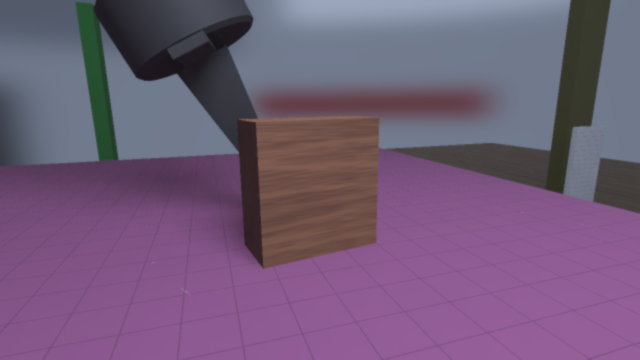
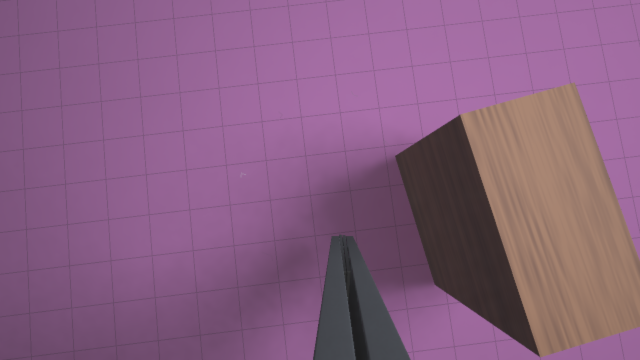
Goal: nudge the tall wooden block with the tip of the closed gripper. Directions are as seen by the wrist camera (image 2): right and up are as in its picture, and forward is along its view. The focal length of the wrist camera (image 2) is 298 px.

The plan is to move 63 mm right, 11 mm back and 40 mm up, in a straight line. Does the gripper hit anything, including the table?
Yes

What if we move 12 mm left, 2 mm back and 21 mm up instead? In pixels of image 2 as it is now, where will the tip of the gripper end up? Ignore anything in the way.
[312, 197]

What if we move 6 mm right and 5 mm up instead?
[355, 236]
